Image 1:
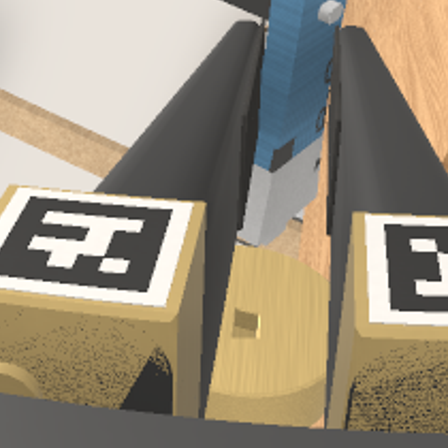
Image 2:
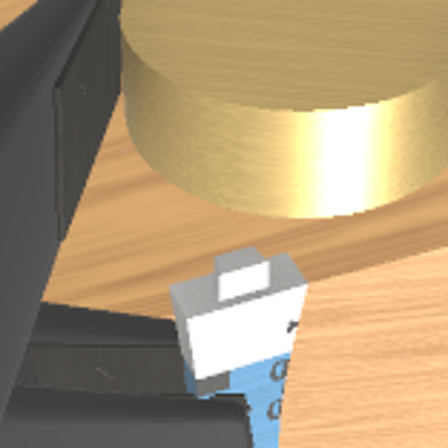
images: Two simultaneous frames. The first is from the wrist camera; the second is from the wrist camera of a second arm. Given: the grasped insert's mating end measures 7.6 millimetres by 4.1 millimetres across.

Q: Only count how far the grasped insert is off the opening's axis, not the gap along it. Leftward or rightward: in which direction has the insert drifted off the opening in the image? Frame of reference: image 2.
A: Leftward

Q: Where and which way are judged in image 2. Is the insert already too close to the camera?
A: No

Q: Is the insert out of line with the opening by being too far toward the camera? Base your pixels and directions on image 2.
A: No
